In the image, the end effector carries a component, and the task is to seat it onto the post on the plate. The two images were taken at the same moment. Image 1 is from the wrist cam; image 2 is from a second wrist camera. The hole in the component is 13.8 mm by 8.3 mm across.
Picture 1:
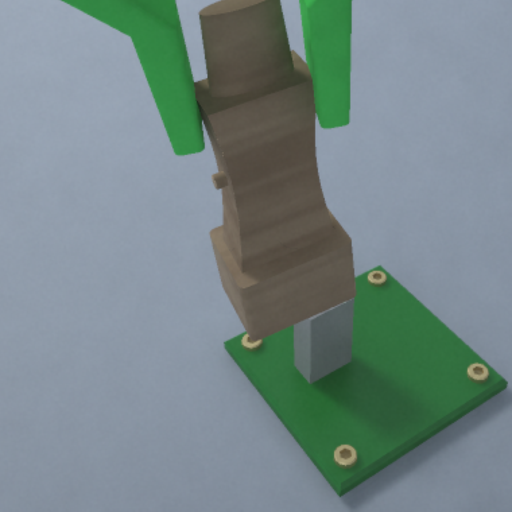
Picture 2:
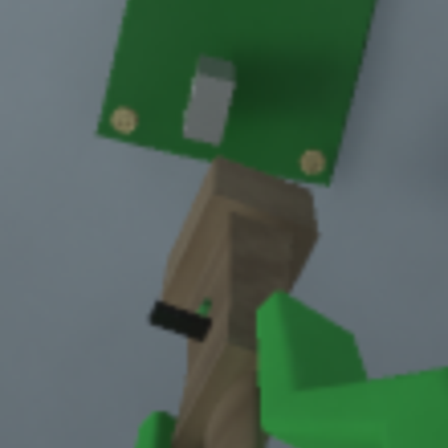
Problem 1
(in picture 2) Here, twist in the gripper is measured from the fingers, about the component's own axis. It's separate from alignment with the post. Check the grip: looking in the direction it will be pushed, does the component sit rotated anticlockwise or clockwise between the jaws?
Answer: It sits rotated anticlockwise between the jaws.
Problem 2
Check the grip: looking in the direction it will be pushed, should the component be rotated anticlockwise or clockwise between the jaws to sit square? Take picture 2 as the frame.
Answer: It should be rotated clockwise between the jaws.
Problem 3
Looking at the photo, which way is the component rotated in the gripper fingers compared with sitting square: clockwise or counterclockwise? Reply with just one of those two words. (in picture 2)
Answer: counterclockwise
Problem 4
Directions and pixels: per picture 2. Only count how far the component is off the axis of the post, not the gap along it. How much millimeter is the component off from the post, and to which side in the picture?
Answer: 4.8 mm to the right
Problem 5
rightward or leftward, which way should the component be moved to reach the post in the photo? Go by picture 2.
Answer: leftward
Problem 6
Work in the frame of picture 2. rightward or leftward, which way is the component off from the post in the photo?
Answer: rightward
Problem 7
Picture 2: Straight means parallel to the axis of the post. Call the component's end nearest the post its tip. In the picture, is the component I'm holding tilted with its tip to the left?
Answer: No
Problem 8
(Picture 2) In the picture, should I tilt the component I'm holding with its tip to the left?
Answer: Yes
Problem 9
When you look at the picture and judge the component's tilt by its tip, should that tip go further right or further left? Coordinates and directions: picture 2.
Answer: The tip should go further left.
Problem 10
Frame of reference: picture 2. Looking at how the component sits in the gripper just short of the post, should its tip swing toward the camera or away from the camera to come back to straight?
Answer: Its tip should swing 7° away from the camera.
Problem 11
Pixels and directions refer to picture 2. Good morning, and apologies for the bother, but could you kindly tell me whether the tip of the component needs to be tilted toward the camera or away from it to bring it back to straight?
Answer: Away
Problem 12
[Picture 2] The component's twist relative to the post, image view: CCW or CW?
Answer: CW
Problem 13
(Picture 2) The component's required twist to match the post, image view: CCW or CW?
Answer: CCW
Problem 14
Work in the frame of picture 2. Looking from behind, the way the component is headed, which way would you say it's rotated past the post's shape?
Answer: Clockwise.
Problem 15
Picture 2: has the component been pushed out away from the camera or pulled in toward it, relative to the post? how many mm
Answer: pushed out away from the camera, 17.5 mm
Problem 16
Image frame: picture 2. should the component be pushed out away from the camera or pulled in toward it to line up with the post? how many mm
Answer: pulled in toward the camera, 17.5 mm
